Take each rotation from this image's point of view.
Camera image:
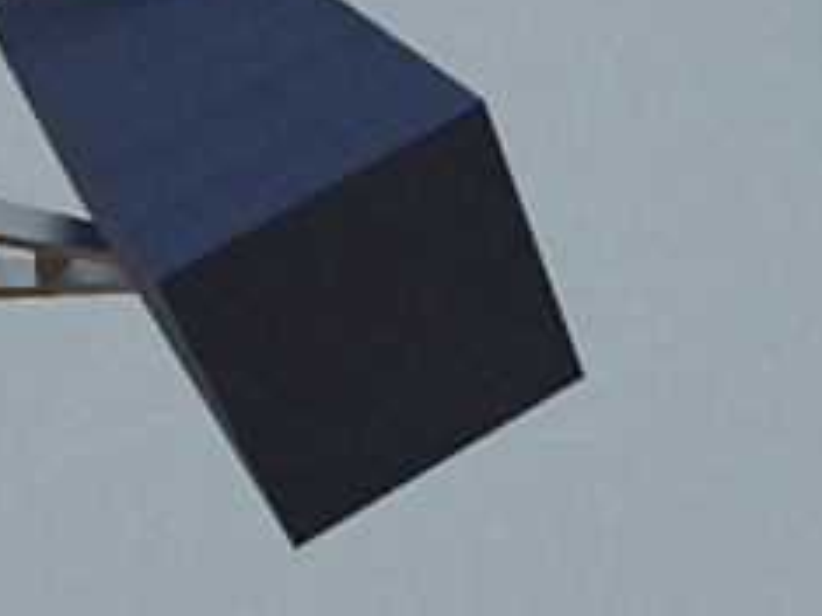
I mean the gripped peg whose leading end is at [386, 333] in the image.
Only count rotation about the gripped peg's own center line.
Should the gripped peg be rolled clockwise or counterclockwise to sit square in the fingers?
clockwise

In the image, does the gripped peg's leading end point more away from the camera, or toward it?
toward

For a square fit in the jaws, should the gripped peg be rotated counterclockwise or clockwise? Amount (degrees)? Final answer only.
21° clockwise
